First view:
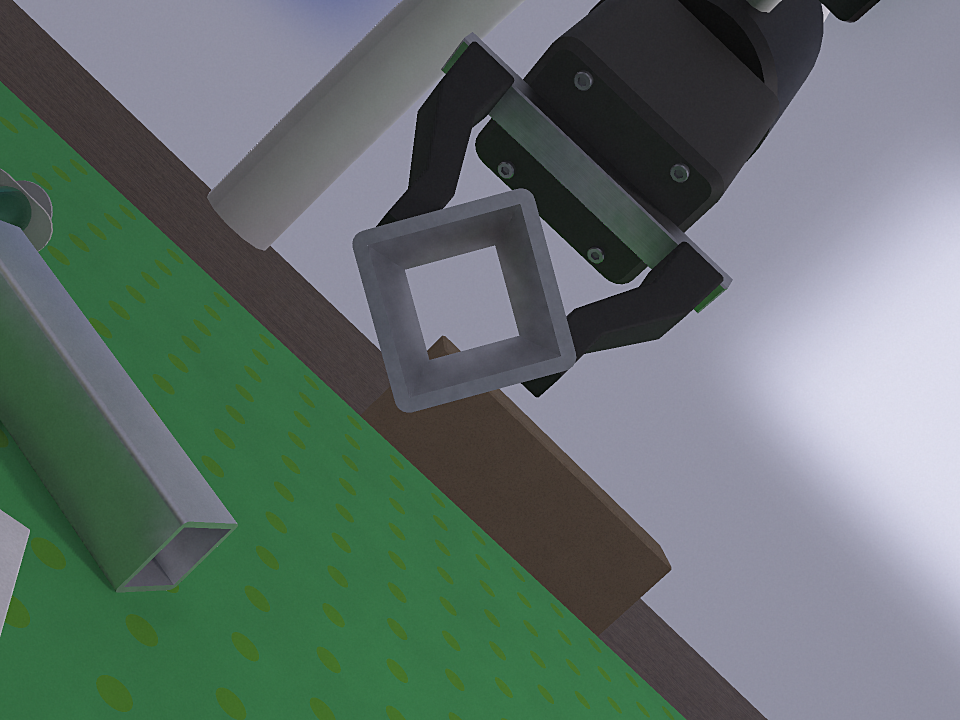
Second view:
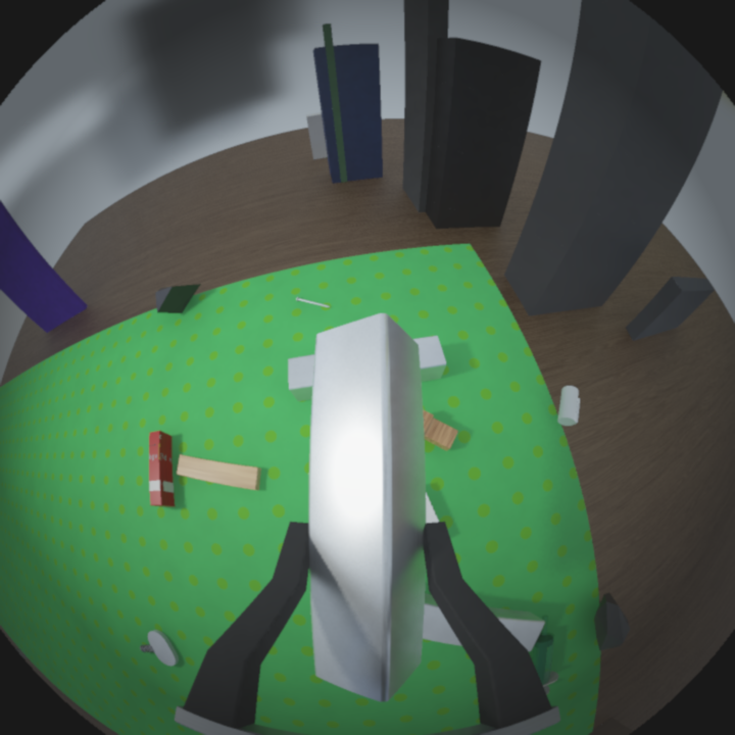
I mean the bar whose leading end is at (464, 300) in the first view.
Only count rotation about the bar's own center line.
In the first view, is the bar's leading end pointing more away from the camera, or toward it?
toward
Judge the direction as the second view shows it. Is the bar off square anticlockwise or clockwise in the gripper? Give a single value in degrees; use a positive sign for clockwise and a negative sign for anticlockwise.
-32
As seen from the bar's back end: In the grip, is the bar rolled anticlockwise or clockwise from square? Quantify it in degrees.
32 degrees anticlockwise
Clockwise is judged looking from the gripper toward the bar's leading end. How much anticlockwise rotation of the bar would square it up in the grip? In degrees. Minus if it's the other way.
-32
